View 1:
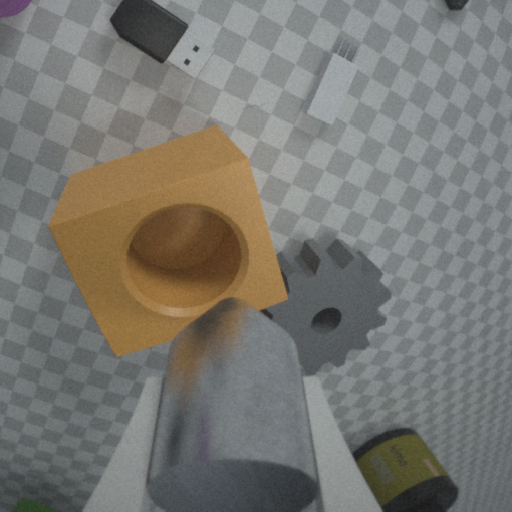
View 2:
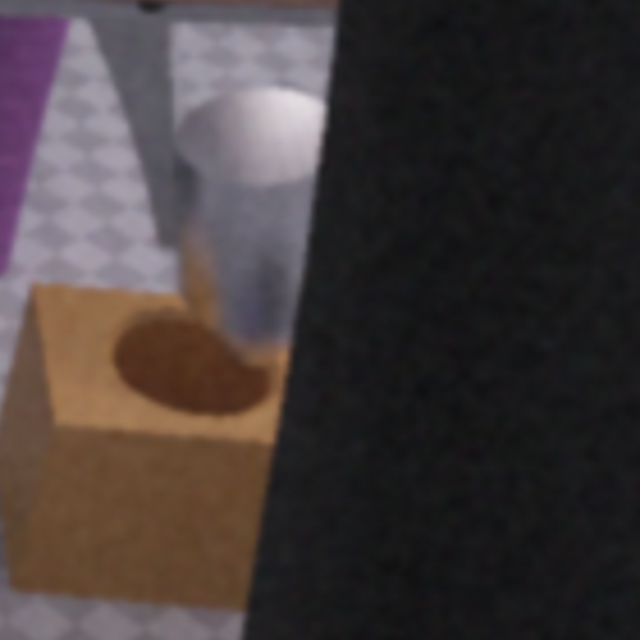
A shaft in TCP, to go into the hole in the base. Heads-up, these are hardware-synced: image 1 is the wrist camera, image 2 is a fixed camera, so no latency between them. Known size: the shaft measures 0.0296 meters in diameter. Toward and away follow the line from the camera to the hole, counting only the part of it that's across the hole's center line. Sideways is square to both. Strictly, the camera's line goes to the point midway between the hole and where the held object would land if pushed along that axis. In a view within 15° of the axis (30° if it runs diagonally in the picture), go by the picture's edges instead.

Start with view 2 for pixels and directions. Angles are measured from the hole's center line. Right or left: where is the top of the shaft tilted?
left
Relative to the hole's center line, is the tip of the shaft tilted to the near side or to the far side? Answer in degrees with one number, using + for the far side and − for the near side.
6
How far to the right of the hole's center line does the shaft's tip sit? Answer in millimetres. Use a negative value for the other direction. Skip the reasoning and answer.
11
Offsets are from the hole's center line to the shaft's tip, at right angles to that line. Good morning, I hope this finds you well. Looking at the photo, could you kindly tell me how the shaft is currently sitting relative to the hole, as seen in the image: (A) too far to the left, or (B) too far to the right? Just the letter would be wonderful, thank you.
B
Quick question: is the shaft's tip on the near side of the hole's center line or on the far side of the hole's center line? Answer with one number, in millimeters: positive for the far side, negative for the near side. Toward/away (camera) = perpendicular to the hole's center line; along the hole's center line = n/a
-8
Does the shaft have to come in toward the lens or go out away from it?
out
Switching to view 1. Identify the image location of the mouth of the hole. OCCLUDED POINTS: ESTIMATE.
[185, 263]
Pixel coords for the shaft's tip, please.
[232, 311]
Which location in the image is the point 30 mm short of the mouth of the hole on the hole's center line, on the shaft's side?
[201, 329]
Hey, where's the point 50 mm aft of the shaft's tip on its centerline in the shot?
[232, 485]
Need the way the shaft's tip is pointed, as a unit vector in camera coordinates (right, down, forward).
[0.00, -0.34, 0.94]
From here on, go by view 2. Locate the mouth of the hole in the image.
[192, 360]
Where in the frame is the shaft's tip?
[254, 350]
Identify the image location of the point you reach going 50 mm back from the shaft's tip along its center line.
[258, 147]
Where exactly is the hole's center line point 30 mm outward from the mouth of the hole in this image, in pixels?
[227, 242]
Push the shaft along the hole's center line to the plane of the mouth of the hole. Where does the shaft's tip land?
[239, 399]
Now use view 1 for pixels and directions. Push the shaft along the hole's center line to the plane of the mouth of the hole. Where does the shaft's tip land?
[223, 287]
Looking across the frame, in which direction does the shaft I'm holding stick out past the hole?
To the right.
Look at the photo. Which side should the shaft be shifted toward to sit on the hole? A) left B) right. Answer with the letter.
A
